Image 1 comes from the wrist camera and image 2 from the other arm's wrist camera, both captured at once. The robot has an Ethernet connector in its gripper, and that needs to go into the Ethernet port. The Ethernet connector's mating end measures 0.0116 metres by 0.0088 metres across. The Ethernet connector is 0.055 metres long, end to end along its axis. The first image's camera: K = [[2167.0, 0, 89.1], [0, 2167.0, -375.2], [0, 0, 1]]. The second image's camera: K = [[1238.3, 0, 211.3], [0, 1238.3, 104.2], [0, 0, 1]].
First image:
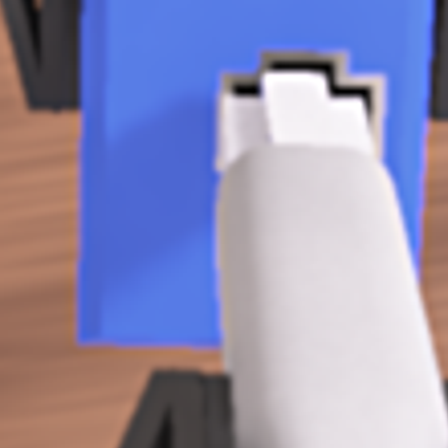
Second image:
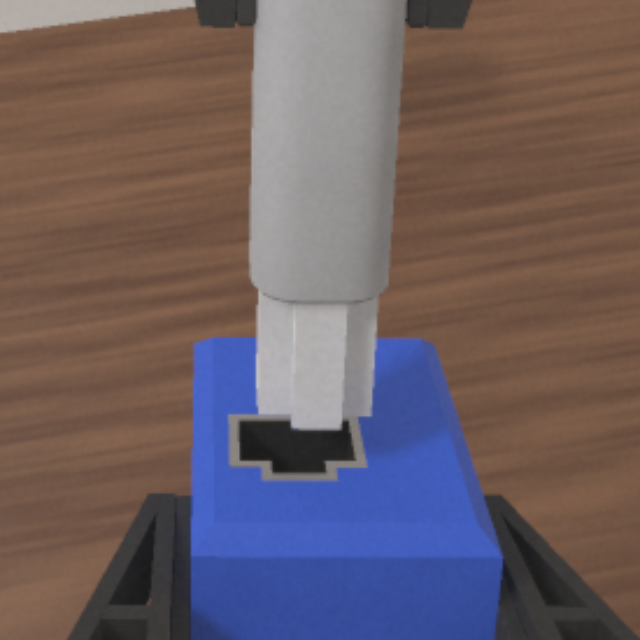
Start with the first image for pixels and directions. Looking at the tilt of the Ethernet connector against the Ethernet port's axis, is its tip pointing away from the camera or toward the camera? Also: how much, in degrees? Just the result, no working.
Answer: 0.0°
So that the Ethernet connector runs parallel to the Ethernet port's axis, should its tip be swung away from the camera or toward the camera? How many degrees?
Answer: 0.0°
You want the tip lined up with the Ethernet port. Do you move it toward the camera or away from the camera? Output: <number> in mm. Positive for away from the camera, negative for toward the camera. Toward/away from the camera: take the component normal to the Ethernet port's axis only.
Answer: 2.5
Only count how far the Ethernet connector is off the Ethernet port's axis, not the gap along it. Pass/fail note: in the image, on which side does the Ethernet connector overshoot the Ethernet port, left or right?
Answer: Left
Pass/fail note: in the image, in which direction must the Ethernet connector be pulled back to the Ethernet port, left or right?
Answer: Right
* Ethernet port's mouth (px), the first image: (300, 123)
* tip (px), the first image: (291, 133)
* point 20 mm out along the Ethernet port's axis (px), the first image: (318, 235)
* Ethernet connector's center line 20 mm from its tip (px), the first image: (308, 251)
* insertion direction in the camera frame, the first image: [0.02, -0.22, 0.98]
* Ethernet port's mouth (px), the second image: (295, 440)
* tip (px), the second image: (312, 399)
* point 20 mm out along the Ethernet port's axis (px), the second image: (301, 277)
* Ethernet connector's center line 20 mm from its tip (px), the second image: (319, 228)
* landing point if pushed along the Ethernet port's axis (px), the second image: (309, 453)
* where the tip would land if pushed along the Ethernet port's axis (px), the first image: (285, 98)
